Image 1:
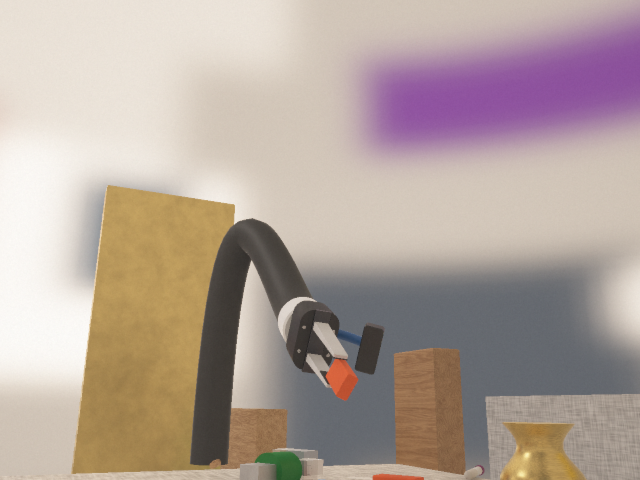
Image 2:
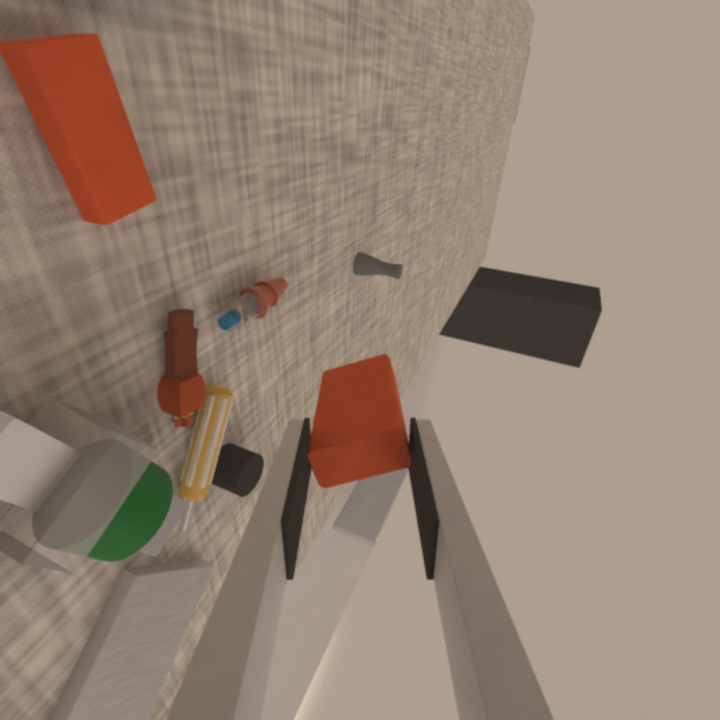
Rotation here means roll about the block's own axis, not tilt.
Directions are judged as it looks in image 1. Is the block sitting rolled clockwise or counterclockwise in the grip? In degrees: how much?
Clockwise, 17°

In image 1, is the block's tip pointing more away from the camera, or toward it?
Toward
